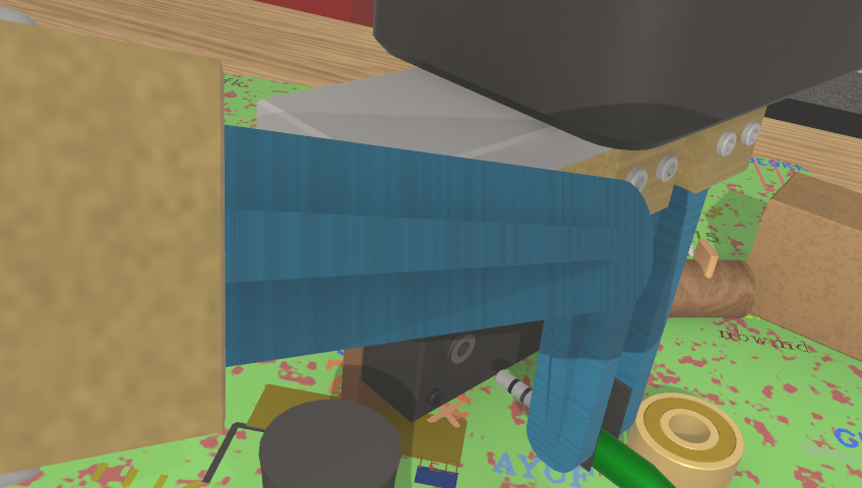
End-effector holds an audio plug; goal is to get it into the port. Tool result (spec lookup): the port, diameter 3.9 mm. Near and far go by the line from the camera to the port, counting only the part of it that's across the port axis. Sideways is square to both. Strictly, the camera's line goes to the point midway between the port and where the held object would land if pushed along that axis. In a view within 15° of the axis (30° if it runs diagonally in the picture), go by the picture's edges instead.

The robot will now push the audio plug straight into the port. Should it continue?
Yes. It's lined up and straight, so slide it straight in.
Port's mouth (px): [463, 348]
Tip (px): [499, 375]
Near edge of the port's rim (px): [459, 346]
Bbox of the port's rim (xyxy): [457, 341, 469, 356]
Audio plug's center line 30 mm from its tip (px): [611, 457]
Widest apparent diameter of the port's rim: 17 px
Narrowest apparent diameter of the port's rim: 9 px
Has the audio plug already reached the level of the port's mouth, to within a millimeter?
No
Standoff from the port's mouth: 11.0 mm
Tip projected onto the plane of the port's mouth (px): [463, 348]
